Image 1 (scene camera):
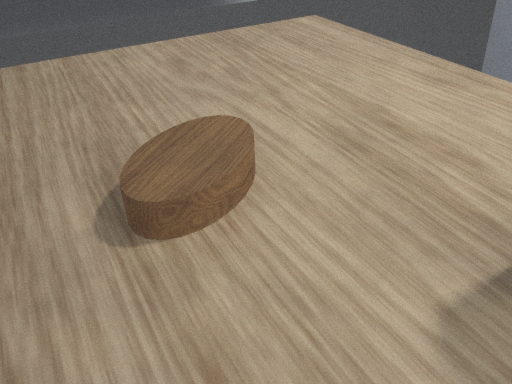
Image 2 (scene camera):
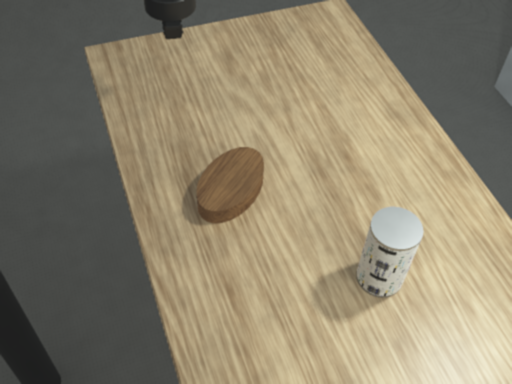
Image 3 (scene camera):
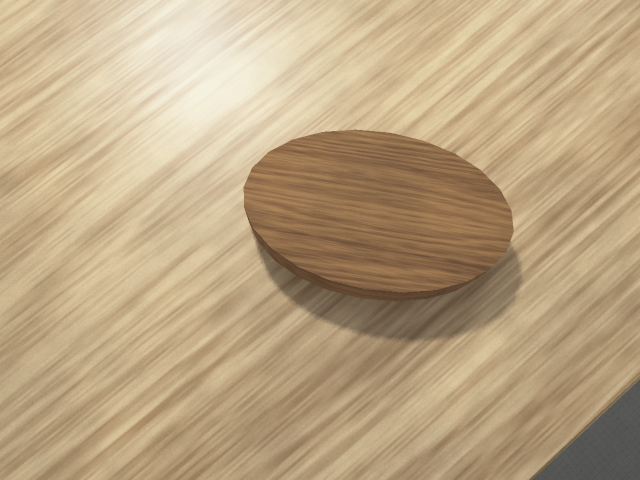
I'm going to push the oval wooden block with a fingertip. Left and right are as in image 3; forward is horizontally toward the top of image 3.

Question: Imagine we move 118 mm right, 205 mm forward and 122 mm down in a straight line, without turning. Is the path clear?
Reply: No.
